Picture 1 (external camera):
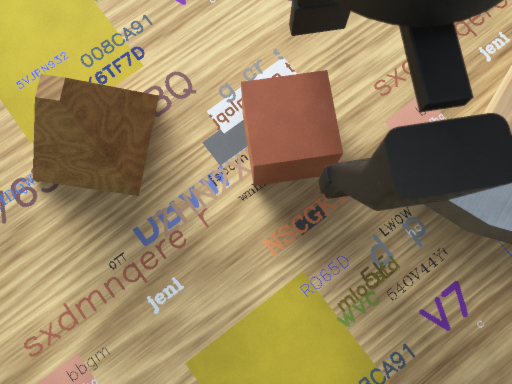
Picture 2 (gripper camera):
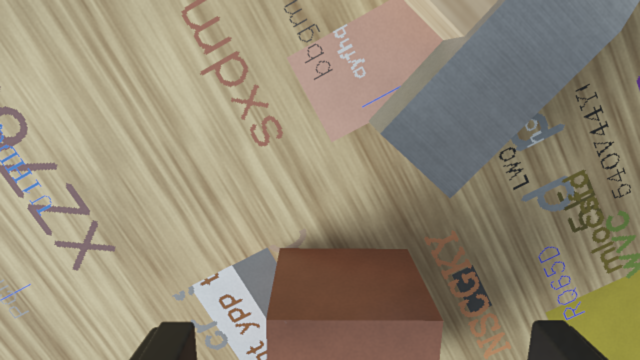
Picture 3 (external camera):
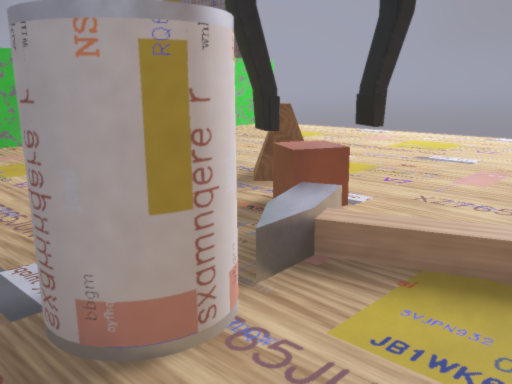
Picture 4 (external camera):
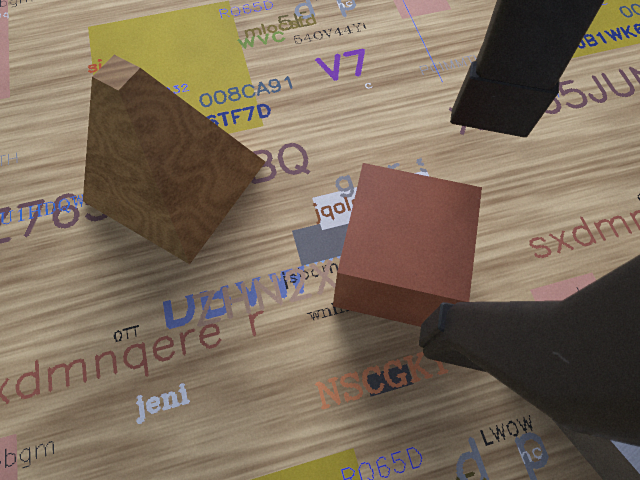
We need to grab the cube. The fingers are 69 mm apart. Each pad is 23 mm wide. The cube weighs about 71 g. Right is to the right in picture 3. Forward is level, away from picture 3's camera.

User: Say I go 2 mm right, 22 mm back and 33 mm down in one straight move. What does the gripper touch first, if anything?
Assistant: Nothing
